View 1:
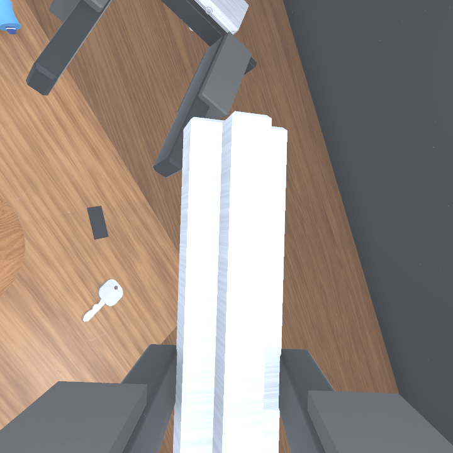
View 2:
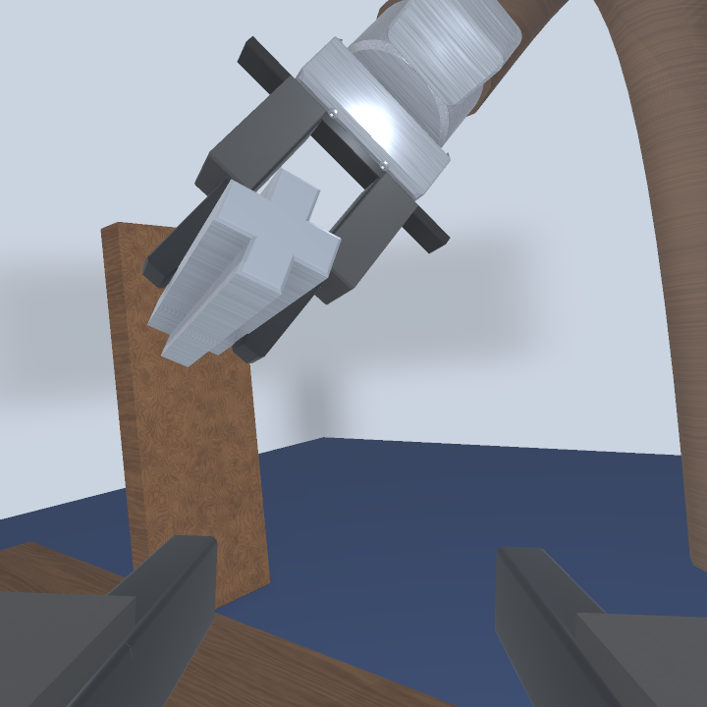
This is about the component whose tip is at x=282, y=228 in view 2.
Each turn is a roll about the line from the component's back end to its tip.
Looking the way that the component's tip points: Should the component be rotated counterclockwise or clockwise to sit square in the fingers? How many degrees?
18° counterclockwise
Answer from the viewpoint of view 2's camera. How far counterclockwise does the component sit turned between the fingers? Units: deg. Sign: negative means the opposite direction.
18
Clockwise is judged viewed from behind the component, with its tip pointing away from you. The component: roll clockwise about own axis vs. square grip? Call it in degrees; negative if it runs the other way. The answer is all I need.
18
